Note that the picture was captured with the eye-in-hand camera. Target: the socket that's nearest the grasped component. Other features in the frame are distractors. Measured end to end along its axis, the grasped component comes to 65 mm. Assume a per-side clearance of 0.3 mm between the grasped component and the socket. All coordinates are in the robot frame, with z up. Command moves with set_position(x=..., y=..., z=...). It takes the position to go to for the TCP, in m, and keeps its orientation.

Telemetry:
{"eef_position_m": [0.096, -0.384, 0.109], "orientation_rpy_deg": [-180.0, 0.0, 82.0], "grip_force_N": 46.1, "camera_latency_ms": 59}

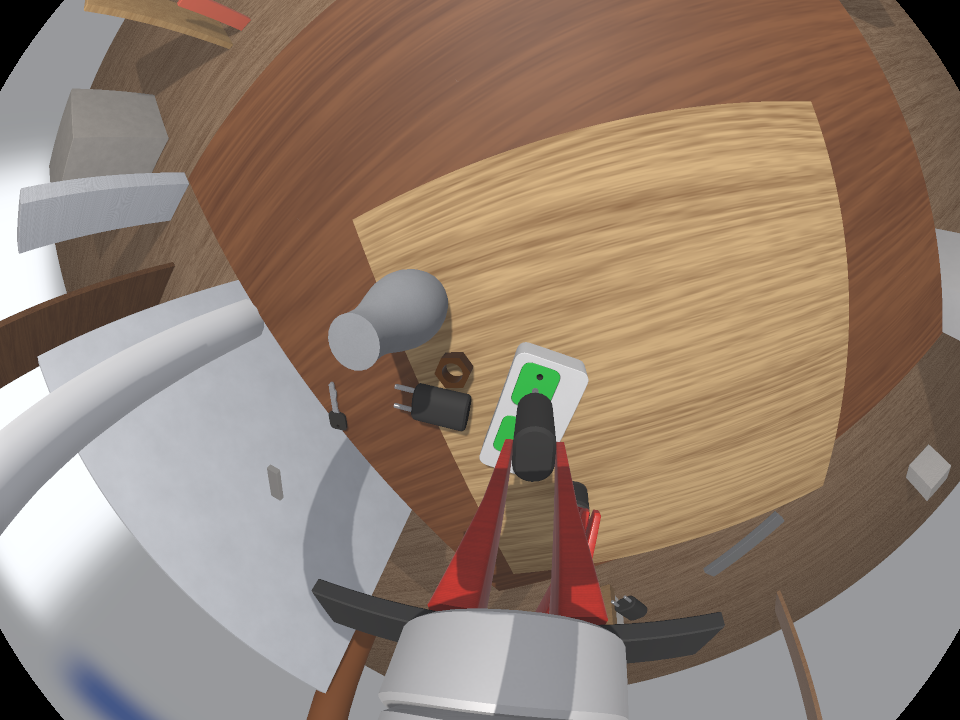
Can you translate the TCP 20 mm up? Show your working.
Now at [0.096, -0.384, 0.109]
Move by [0.000, 0.000, 0.020]
x: 0.096 + 0.000 = 0.096
y: -0.384 + 0.000 = -0.384
z: 0.109 + 0.020 = 0.129
Answer: set_position(x=0.096, y=-0.384, z=0.129)

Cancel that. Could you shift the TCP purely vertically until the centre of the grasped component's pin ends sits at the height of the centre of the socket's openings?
set_position(x=0.096, y=-0.384, z=0.084)

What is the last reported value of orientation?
[-180.0, 0.0, 82.0]
